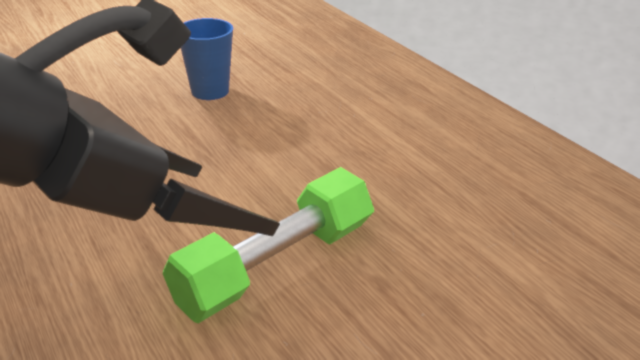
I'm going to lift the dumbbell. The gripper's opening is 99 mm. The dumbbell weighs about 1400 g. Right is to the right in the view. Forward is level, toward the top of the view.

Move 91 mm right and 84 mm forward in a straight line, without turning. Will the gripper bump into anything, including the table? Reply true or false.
false
